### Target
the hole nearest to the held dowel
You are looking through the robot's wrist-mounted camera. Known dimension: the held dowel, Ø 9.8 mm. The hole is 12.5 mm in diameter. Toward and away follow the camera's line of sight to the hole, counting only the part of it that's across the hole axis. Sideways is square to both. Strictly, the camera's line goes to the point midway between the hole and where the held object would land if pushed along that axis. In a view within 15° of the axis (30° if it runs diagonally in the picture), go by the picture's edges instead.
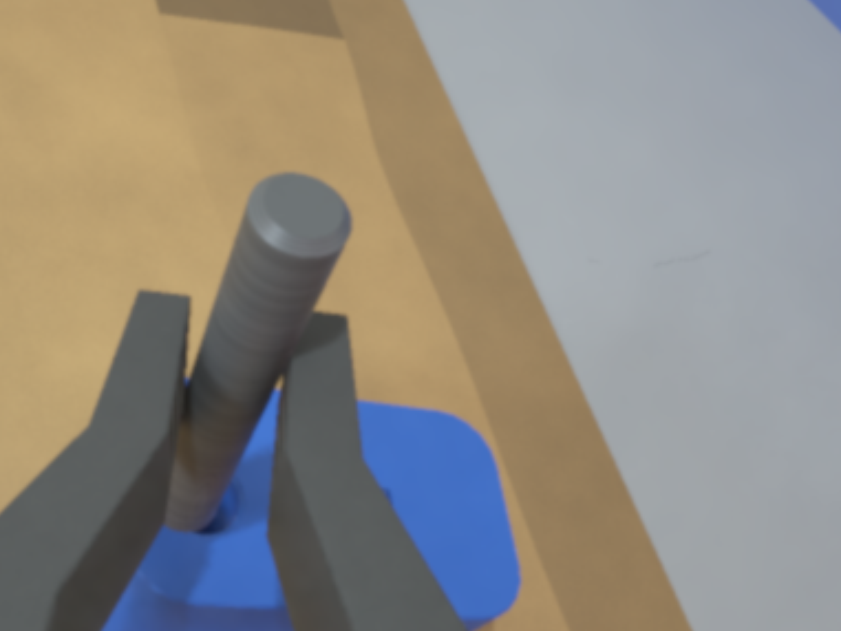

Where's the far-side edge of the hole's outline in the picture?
(222, 468)
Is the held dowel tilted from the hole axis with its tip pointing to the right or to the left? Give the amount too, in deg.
5° right
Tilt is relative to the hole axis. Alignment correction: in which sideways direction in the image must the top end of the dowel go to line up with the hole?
Right
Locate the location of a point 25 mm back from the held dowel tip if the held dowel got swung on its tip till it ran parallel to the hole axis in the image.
(240, 420)
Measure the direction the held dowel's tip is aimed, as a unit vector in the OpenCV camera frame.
[-0.21, 0.50, 0.84]
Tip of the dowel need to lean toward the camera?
Yes
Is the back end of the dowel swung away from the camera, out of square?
No
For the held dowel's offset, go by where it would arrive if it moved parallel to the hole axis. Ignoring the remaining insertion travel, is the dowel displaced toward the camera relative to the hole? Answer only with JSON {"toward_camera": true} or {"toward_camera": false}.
{"toward_camera": true}
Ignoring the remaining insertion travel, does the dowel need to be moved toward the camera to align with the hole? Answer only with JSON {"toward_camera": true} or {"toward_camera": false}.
{"toward_camera": false}
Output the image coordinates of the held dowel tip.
(182, 503)
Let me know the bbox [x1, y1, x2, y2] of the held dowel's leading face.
[157, 480, 207, 527]
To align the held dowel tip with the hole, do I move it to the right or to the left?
right
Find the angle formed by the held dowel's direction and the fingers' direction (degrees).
83
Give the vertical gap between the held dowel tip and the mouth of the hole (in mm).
6.9
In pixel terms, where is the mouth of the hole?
(203, 495)
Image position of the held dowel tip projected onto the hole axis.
(217, 476)
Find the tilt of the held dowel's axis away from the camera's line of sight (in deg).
25
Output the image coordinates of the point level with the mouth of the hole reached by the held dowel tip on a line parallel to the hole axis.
(168, 523)
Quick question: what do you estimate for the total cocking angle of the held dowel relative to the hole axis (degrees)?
8
